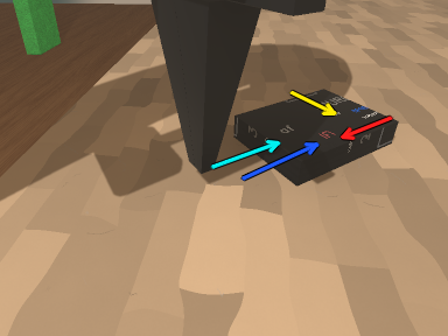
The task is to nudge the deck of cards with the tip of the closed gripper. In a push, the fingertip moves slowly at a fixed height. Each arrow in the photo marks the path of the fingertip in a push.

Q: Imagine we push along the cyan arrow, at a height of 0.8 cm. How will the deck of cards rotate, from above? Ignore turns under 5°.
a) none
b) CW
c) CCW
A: a
